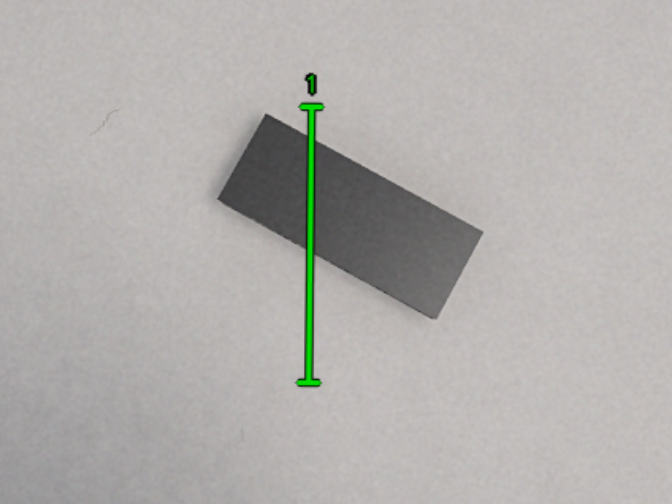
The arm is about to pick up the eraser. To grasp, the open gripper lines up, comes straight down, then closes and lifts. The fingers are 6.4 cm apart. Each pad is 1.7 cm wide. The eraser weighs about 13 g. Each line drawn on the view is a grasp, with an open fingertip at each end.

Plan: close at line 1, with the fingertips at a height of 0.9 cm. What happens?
It's held firmly, and lifts cleanly.
